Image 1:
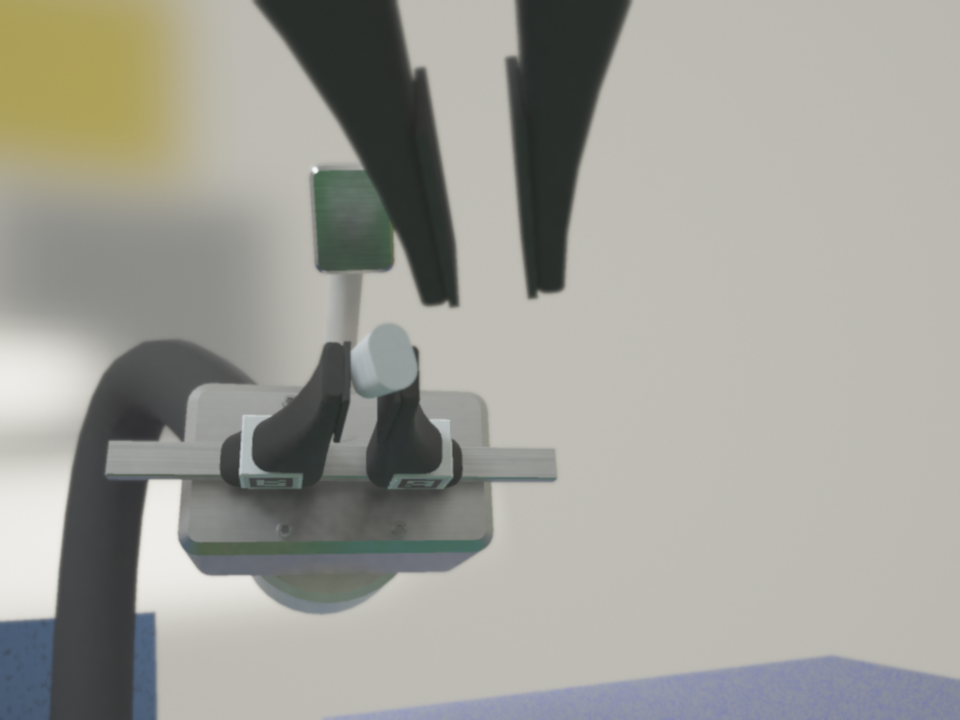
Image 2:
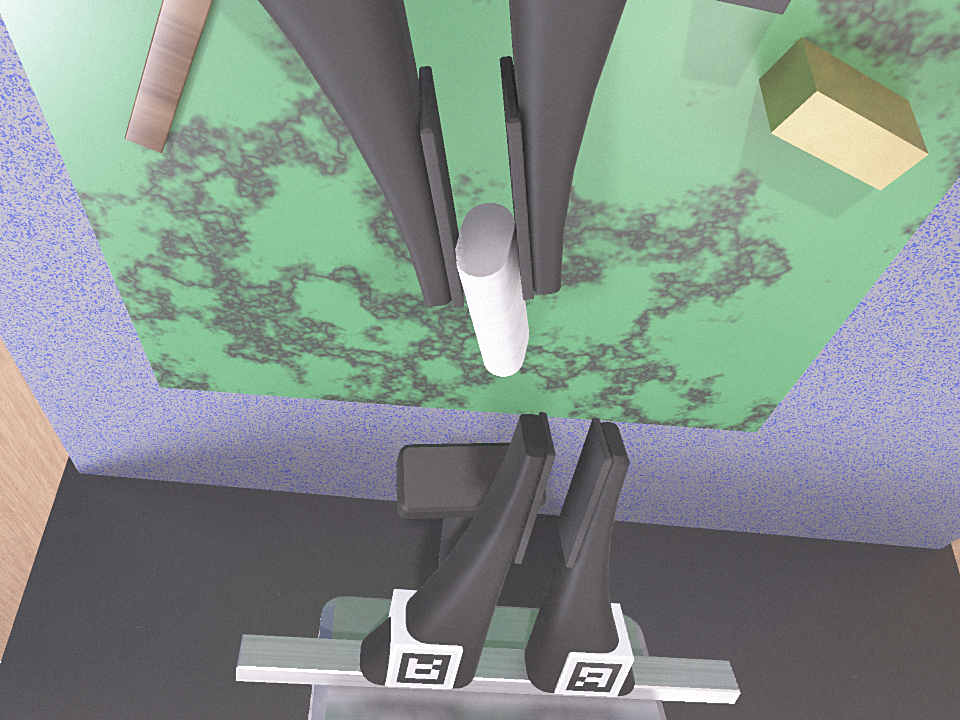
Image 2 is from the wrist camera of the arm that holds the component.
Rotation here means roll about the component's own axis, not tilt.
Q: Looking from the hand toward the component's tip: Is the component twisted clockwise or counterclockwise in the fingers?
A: Clockwise

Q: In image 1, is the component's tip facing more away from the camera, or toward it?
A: Toward
